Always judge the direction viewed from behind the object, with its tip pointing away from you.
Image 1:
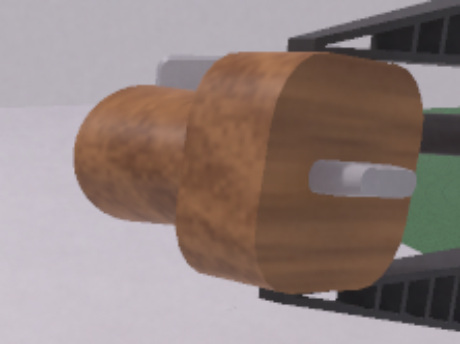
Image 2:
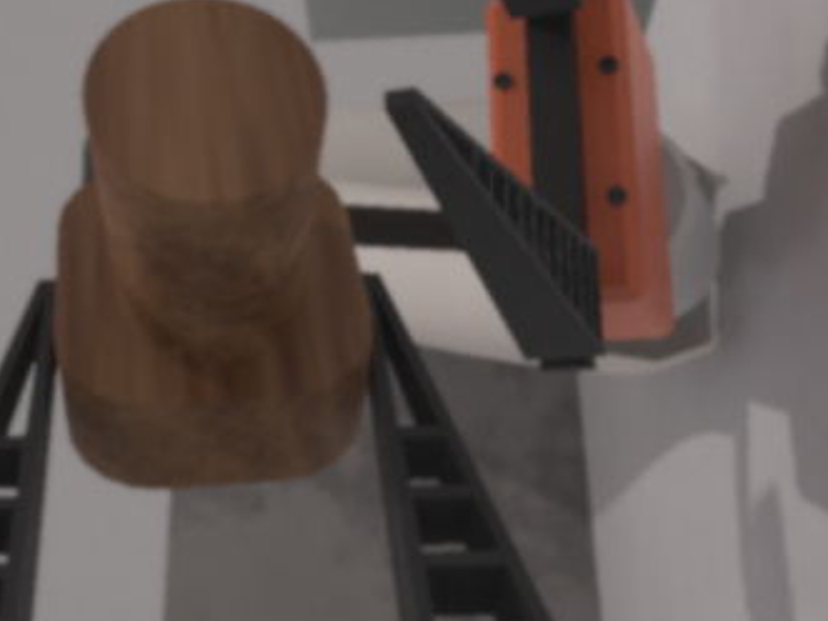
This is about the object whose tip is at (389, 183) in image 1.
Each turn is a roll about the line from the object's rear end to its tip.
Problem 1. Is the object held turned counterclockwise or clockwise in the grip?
counterclockwise

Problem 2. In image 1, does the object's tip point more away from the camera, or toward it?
toward

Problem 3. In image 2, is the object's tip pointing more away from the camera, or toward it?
away
